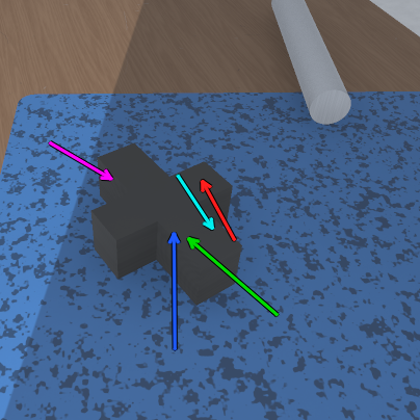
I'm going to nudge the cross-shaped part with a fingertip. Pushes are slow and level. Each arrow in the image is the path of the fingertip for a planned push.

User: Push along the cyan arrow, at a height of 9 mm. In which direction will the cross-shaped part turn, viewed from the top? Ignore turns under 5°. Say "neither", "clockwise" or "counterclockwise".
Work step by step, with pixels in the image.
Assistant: The push goes from (178, 175) to (212, 228).
In the image, it goes mostly down.
The center of mass is at (162, 217). Projected to the push's height, it's at (162, 225).
The push's line passes right of the center of mass.
Pushing down, right of the center of mass, turns it clockwise.
Answer: clockwise
